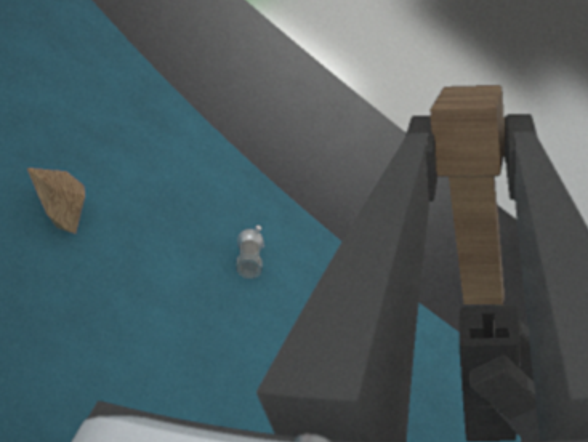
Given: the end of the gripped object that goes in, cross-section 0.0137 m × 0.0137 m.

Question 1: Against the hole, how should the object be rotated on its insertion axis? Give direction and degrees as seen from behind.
Anticlockwise 8°
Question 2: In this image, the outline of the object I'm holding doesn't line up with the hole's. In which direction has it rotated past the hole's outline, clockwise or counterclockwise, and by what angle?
Clockwise, 8°.
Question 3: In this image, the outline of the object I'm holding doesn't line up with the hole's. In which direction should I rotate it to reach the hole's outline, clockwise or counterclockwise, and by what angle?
Counterclockwise, 8°.
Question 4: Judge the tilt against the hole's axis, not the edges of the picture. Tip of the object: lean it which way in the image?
Left
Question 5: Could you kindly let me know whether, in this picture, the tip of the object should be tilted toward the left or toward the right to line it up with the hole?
The tip should be tilted toward the left.
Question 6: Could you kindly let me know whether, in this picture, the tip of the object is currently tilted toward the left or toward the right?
The tip is tilted toward the right.
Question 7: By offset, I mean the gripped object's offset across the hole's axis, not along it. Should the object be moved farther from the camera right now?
Yes
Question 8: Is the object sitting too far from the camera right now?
No
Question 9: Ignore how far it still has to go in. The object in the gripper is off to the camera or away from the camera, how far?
To the camera, 2.8 mm.
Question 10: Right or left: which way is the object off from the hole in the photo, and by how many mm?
Left, 1.0 mm
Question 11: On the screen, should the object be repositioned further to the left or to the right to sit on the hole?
It should be repositioned further to the right.
